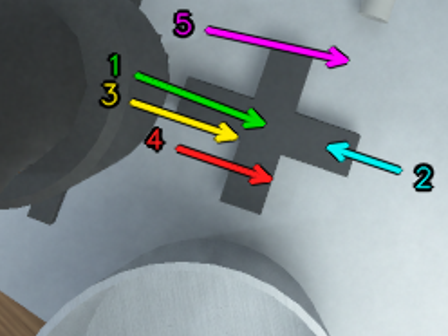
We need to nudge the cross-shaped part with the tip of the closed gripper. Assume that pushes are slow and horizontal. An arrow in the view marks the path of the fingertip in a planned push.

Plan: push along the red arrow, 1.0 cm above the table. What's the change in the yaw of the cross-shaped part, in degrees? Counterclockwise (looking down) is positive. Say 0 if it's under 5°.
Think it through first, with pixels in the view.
The push goes from (178, 148) to (268, 178).
In the view, it goes mostly right.
The center of mass is at (267, 125).
The push's line passes below the center of mass.
Pushing right, below the center of mass, turns it counterclockwise.
Answer: 24
